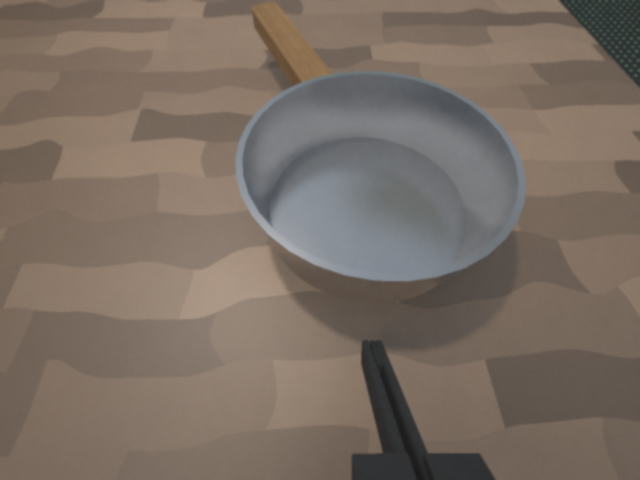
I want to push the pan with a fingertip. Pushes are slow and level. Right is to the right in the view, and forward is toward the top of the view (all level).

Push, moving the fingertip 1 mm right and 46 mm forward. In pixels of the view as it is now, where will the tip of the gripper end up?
(366, 261)

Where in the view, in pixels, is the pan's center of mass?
(363, 181)

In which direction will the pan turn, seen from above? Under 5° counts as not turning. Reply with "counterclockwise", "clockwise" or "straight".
straight

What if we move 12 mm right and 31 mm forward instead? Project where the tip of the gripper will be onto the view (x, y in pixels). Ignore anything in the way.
(390, 289)

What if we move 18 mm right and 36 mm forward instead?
(402, 278)
